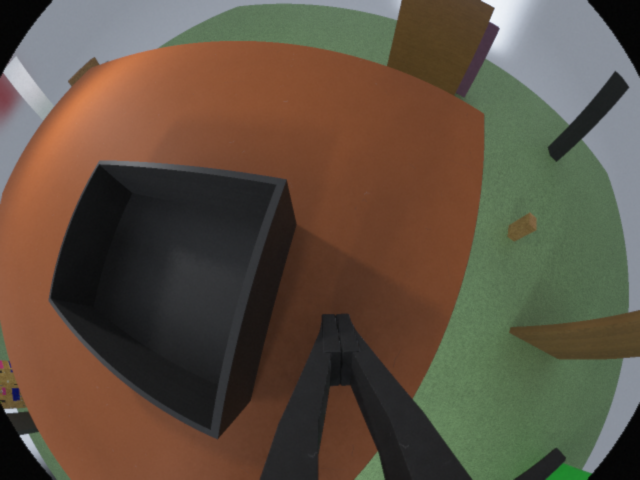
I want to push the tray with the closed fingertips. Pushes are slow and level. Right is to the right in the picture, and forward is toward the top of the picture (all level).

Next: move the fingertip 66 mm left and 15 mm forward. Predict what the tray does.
It slides along with almost no turn.

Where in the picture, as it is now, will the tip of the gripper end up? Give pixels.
(229, 301)

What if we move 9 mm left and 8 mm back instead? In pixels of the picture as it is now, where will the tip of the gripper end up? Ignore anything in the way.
(320, 342)

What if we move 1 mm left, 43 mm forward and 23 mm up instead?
(336, 249)

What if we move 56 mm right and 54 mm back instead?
(419, 400)

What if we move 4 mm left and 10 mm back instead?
(329, 345)
